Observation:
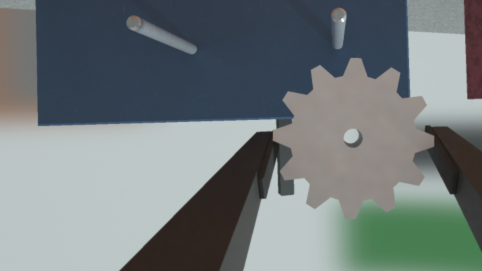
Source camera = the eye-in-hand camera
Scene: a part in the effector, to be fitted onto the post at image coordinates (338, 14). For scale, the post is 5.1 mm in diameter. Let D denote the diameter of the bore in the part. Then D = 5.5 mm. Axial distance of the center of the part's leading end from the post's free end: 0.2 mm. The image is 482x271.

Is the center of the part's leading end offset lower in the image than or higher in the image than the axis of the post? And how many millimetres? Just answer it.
Lower, 40 mm
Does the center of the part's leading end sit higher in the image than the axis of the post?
No
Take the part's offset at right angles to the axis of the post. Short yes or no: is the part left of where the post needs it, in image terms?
No
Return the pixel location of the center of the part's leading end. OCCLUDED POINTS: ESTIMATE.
[350, 135]
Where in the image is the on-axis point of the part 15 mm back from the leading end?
[352, 137]
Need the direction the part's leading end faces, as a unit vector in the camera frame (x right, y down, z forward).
[0.03, 0.02, 1.00]
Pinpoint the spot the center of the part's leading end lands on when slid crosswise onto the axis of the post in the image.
[338, 14]
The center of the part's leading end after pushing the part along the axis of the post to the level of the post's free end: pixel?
[350, 135]
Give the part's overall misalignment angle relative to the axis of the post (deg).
0 deg
